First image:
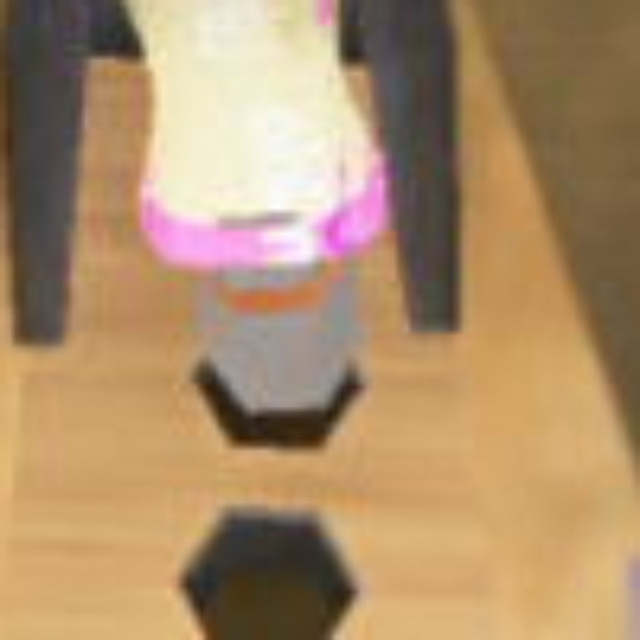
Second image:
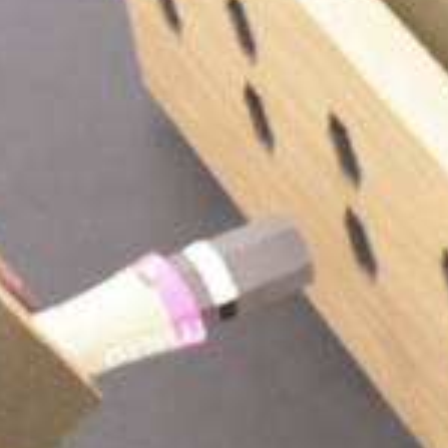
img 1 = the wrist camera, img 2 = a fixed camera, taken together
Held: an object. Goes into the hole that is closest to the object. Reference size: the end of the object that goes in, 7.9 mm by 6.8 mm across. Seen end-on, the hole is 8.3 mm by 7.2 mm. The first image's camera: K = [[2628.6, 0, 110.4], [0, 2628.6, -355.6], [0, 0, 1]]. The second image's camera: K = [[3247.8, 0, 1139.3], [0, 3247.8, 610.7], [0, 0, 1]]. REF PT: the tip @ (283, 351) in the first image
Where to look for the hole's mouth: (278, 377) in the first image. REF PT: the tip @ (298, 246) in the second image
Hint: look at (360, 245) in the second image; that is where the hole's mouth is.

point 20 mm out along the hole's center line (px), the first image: (271, 169)
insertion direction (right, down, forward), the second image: [0.84, -0.34, 0.42]
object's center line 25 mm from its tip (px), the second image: (65, 345)
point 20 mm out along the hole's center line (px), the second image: (170, 305)
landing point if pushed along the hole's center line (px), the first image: (285, 410)
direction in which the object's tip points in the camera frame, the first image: [0.12, 0.74, 0.66]

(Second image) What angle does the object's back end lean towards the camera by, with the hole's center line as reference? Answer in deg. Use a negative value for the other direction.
1
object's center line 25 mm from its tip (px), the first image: (240, 30)
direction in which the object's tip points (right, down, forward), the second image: [0.80, -0.43, 0.41]
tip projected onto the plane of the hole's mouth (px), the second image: (356, 228)
